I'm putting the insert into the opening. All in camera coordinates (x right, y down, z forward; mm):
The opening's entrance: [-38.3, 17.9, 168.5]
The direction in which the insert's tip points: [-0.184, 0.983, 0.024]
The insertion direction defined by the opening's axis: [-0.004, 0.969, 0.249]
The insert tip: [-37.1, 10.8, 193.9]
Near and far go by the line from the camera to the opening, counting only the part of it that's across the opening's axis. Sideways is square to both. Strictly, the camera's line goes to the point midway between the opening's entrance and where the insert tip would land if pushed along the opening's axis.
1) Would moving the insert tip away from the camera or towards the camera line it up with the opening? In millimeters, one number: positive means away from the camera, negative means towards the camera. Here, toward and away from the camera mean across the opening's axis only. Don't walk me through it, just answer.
-25.5
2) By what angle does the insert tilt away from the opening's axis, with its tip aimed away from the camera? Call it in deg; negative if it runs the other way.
-11
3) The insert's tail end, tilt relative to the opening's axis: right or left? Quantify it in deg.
13° right
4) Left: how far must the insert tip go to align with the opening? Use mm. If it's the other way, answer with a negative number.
6.8
